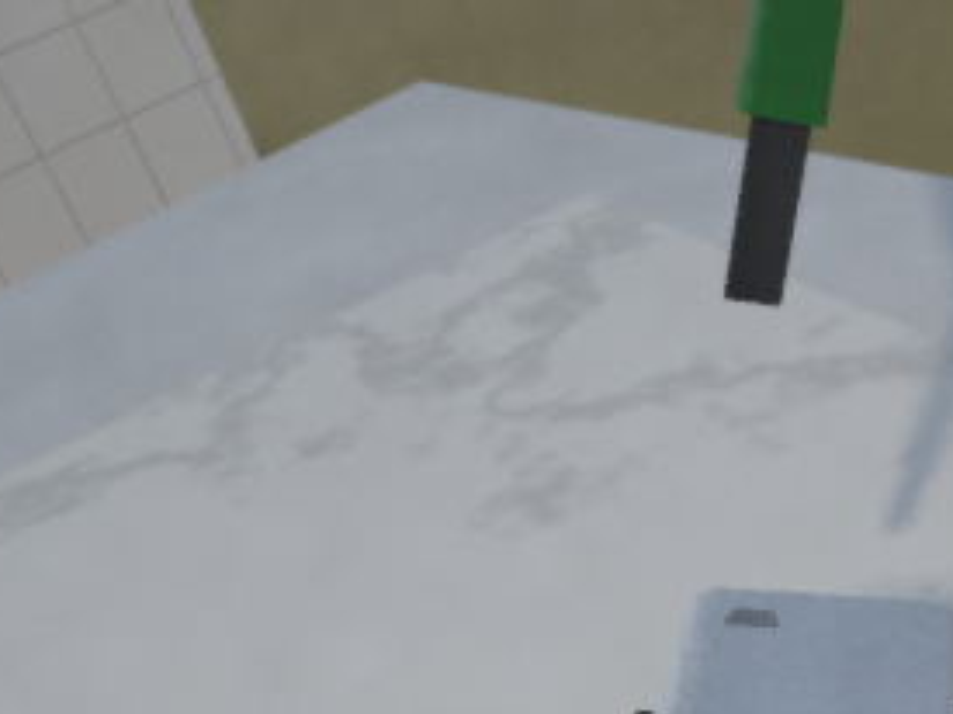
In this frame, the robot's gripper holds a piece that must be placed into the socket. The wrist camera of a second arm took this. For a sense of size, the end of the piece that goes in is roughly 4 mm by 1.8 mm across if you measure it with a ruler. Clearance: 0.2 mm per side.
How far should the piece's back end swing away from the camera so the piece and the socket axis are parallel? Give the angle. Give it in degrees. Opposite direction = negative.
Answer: -17
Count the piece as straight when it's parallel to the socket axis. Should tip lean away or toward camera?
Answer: away
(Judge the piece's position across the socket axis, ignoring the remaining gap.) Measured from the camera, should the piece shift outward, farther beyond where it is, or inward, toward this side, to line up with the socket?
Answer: Outward
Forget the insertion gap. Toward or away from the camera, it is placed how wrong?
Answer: Too much toward the camera
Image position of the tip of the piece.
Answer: (749, 300)
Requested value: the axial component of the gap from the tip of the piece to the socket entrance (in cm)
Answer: 2.87
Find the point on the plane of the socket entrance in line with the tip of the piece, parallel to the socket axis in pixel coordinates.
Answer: (762, 638)
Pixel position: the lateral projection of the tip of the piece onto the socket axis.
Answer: (737, 281)
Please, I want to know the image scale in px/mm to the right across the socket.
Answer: 12.3
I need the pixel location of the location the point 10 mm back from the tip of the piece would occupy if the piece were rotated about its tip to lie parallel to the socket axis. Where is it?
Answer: (743, 149)
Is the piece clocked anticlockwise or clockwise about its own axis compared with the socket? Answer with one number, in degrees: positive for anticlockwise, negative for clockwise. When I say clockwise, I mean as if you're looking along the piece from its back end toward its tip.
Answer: +20
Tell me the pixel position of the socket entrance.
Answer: (752, 617)
